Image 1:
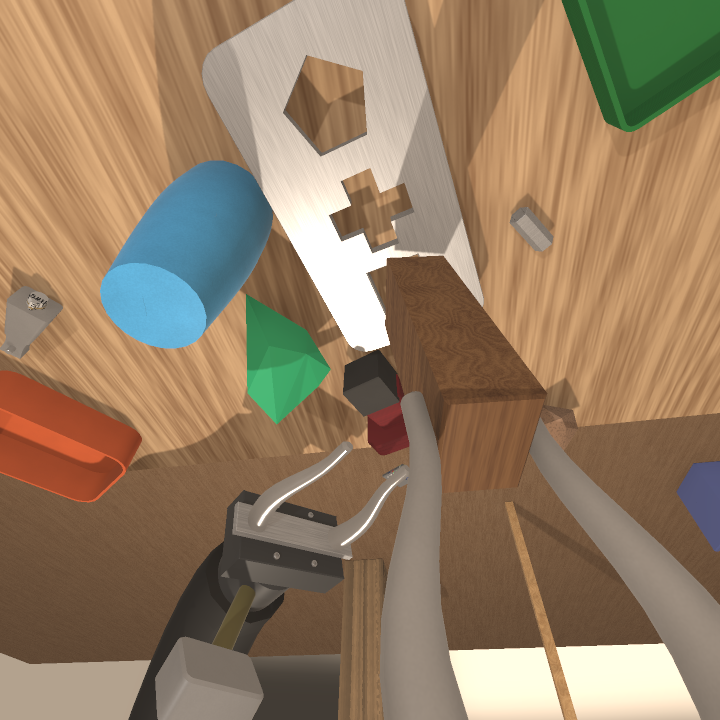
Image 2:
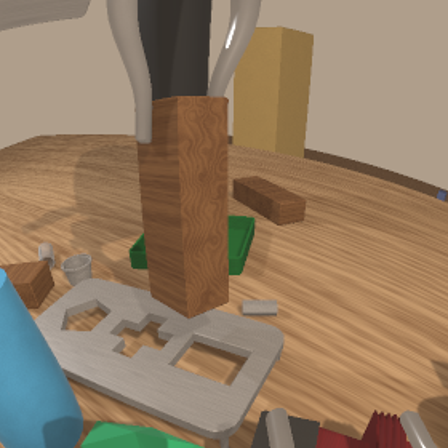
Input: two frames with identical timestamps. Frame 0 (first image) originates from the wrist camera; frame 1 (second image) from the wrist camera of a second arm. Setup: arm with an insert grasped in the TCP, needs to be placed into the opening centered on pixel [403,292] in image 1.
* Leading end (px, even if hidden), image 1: (412, 291)
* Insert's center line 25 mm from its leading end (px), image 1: (422, 312)
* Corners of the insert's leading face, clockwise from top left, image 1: (388, 259), (440, 256), (434, 321), (386, 323)
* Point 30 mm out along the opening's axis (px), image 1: (407, 319)
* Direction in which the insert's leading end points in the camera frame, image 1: [-0.08, -0.55, 0.83]
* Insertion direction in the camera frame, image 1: [0.02, -0.65, 0.76]
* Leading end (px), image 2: (188, 300)
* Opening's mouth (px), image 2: (210, 356)
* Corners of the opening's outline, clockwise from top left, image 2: (193, 332), (251, 350), (229, 385), (168, 363)
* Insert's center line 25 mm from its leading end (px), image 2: (186, 261)
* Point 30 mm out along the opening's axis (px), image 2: (208, 319)
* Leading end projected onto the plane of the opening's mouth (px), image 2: (192, 340)
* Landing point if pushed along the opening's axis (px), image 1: (408, 263)
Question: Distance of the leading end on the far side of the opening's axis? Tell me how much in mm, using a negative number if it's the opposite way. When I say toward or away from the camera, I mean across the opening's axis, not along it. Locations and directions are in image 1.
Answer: -19.3
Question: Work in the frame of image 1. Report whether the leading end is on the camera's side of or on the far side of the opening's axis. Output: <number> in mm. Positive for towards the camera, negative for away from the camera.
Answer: 19.3
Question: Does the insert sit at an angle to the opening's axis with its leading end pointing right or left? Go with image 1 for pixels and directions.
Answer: Left
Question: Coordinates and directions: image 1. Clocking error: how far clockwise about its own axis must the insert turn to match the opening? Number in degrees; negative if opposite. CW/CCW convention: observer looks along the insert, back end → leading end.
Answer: -23
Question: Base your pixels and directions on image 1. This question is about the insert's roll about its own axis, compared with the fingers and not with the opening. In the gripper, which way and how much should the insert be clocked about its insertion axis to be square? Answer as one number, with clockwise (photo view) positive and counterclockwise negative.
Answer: 8°
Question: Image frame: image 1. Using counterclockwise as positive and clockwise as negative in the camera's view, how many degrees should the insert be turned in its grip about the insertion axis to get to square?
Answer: -8°
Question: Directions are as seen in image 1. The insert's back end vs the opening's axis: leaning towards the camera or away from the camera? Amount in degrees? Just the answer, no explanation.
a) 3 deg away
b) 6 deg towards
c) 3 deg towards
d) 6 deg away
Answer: b
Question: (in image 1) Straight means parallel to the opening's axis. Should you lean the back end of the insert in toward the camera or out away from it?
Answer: away
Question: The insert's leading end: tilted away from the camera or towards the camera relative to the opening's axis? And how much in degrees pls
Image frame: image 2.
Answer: 9 deg towards
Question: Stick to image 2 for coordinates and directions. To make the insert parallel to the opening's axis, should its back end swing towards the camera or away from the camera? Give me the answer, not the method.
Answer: Towards
